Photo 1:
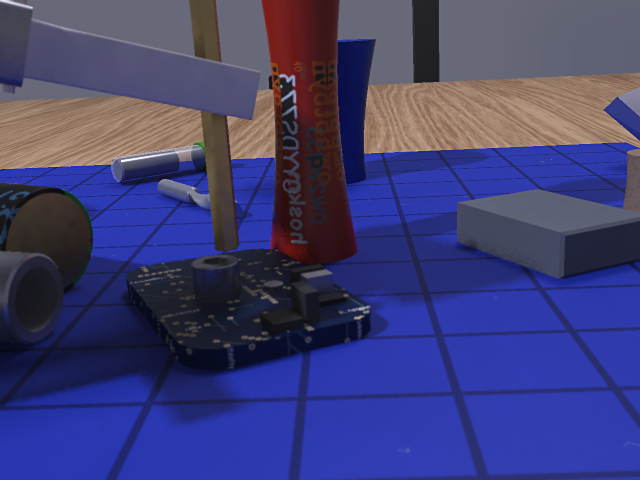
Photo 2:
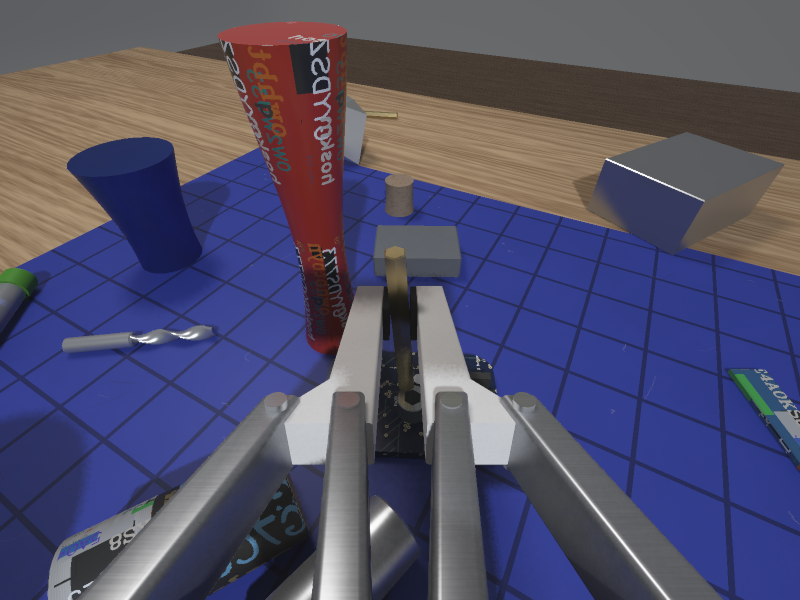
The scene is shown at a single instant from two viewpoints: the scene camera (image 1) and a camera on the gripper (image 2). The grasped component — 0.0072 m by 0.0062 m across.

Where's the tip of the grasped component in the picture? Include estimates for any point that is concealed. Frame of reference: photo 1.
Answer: (227, 248)
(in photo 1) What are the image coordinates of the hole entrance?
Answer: (215, 261)
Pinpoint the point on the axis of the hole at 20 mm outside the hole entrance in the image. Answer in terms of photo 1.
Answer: (208, 187)
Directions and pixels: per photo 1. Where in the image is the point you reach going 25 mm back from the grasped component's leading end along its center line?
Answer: (218, 157)
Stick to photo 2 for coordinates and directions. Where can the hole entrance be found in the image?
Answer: (412, 397)
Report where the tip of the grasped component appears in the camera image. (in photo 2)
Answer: (406, 384)
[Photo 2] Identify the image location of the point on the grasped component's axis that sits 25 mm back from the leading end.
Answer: (403, 345)
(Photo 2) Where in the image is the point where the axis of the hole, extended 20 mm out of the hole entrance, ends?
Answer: (413, 367)
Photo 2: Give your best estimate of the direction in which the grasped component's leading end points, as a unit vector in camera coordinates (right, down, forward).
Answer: [0.06, 0.73, 0.68]
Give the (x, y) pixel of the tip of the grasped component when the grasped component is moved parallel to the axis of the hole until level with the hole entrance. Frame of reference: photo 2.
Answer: (406, 387)
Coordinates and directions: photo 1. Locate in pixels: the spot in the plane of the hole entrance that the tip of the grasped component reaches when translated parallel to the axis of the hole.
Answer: (227, 256)
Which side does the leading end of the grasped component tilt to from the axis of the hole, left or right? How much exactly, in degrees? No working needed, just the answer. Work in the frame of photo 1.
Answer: 1° right
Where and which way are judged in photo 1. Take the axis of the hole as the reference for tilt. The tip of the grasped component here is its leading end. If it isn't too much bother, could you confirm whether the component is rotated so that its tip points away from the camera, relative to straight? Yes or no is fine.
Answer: No
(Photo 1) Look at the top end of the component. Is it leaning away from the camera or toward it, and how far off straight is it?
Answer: Away from the camera, 3 degrees
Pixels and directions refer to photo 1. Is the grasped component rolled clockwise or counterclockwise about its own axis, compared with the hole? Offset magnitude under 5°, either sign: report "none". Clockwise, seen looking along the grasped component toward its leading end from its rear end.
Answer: none
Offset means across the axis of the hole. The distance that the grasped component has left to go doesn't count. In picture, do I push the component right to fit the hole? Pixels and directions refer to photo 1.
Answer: No
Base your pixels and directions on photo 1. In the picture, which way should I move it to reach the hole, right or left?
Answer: left
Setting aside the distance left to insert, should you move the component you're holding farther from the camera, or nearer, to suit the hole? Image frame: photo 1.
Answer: Nearer
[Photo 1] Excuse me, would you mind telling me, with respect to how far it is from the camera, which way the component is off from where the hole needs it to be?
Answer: Too far from the camera
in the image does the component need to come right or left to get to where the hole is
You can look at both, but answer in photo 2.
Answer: right
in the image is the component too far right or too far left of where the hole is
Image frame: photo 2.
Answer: too far left
